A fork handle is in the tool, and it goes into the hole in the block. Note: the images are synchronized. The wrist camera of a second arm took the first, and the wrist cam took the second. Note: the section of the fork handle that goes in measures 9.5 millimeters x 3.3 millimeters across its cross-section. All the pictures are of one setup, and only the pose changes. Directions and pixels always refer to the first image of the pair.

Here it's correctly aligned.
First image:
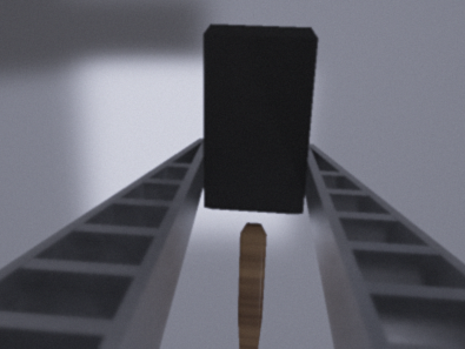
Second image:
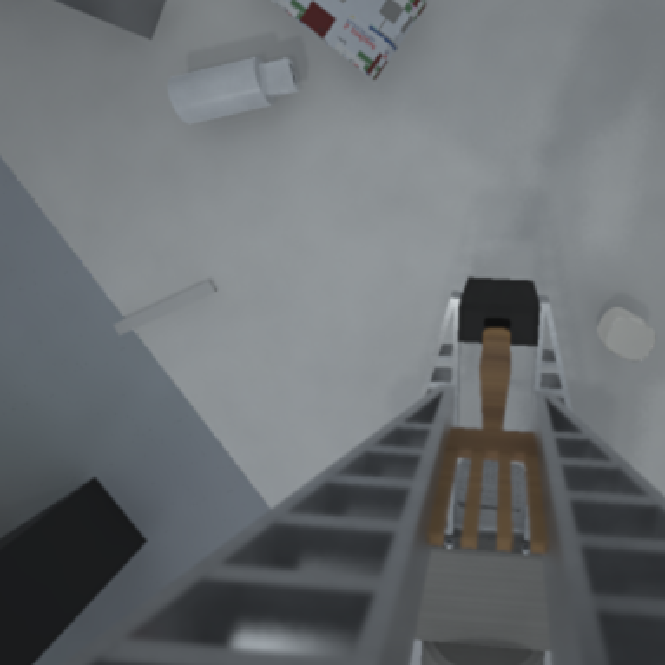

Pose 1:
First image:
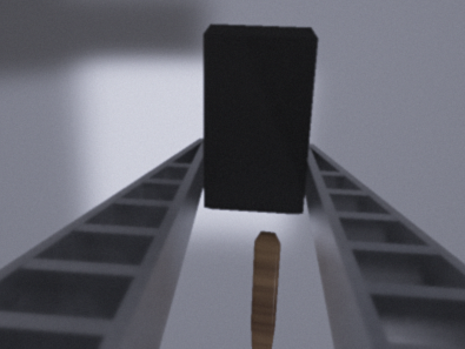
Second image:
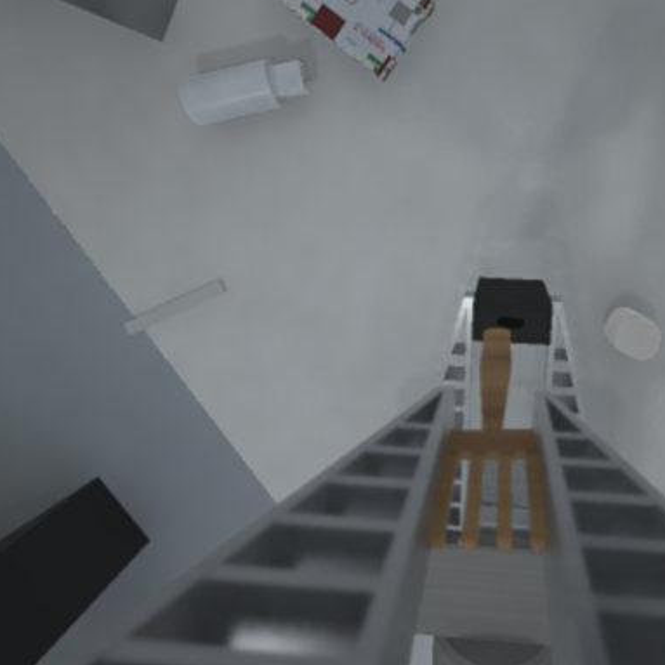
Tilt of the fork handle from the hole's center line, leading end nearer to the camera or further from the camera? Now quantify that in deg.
0.0°
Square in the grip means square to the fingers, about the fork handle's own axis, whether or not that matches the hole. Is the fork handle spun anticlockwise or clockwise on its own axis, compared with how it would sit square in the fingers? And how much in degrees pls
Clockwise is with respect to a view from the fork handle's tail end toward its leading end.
4.4° anticlockwise
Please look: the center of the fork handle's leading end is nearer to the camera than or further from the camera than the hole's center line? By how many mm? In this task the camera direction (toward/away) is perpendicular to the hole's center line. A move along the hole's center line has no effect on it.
1 mm further
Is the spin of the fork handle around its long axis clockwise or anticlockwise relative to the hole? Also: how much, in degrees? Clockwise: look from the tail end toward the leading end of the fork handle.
4.4° anticlockwise
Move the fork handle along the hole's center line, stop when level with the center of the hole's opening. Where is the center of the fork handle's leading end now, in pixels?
x=269, y=199
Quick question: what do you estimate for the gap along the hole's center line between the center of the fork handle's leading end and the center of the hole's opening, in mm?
14

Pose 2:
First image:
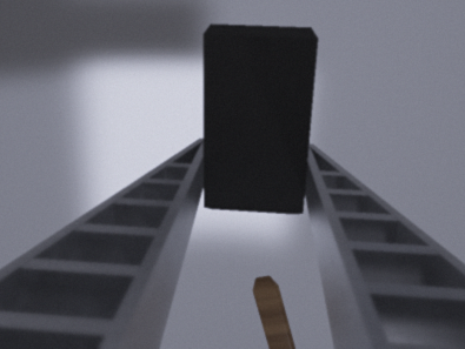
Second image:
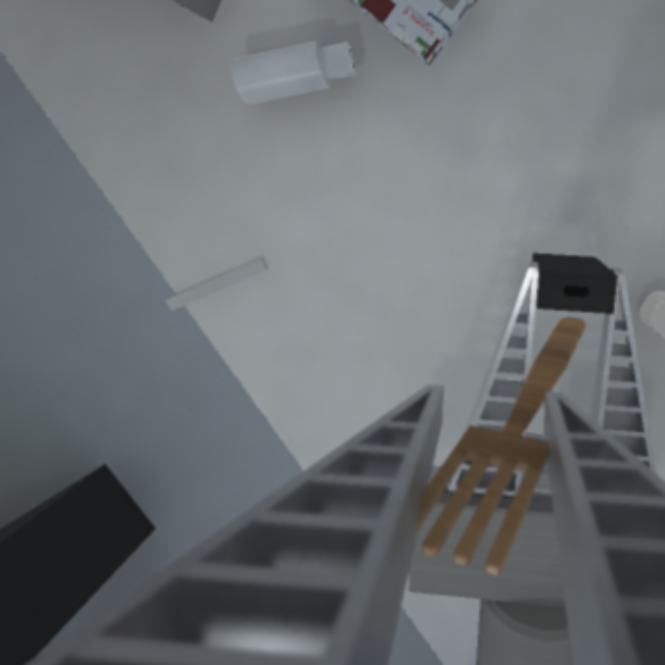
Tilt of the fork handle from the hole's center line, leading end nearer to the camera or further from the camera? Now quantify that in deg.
5.0° further
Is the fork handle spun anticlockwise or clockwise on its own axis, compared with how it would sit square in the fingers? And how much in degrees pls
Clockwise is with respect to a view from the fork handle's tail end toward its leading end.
0.7° anticlockwise
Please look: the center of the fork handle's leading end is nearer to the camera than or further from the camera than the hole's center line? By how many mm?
5 mm nearer
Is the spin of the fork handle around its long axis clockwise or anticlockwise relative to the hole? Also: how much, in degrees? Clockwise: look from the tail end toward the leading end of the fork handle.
1.0° anticlockwise
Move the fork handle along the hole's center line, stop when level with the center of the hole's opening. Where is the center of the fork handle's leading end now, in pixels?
x=266, y=209
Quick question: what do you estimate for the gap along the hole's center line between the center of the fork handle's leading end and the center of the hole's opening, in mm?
28

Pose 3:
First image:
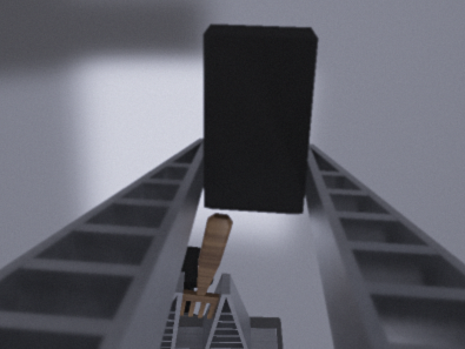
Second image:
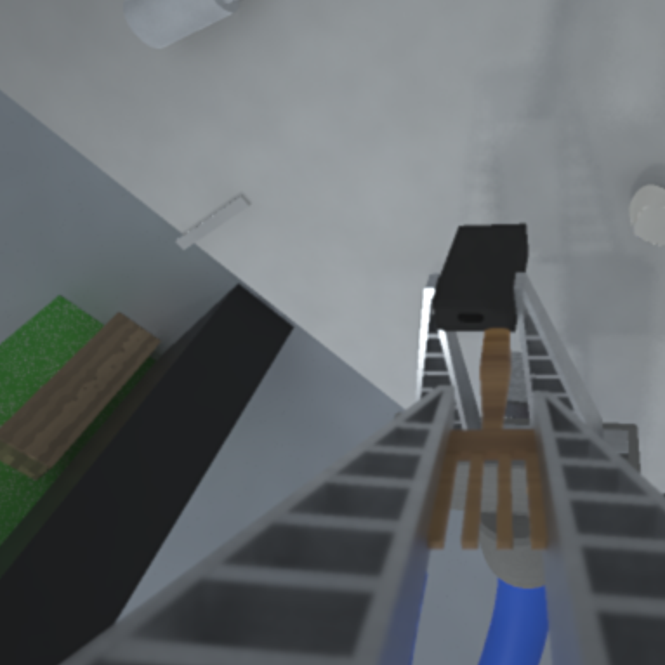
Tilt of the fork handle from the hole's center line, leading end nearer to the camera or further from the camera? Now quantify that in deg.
25.6° nearer
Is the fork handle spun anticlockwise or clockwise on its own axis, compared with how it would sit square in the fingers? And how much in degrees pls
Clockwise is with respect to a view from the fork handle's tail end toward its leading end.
4.7° anticlockwise
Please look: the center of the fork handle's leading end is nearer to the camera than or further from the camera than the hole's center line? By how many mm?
1 mm further
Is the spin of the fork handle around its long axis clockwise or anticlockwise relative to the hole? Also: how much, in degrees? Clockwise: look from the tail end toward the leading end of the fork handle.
2.3° clockwise
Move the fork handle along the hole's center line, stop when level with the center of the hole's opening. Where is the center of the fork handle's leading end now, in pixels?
x=221, y=196
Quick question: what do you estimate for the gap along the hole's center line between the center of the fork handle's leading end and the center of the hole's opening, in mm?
8

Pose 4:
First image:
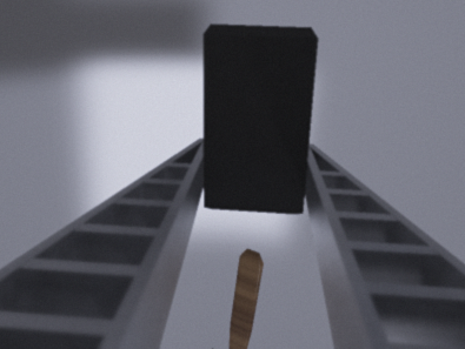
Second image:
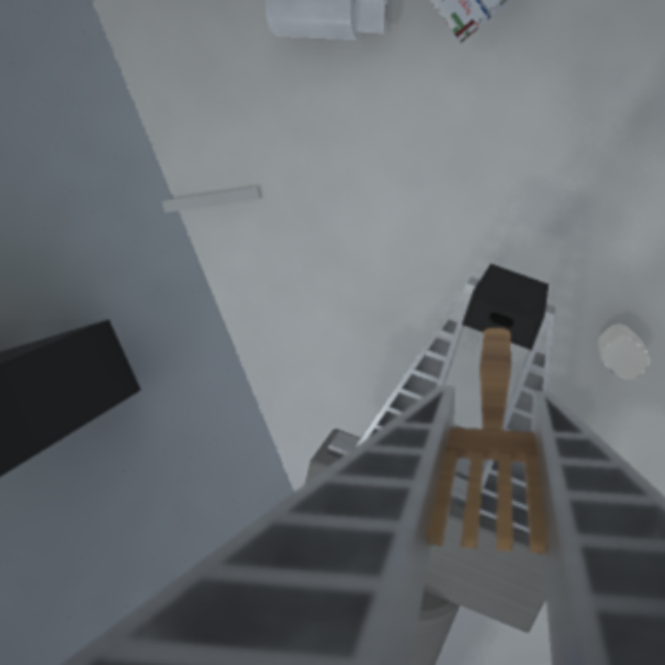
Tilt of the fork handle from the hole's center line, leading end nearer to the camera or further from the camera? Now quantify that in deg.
4.9° nearer
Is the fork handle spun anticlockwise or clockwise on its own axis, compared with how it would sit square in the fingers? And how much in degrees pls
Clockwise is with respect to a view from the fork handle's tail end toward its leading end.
0.0°
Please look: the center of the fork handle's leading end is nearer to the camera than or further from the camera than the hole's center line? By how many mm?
4 mm further
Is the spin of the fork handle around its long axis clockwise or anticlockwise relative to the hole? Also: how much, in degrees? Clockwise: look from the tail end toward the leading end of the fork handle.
16.2° anticlockwise
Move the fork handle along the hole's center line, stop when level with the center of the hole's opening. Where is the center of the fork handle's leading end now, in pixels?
x=255, y=192
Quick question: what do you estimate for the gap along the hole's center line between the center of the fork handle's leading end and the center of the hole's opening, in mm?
26
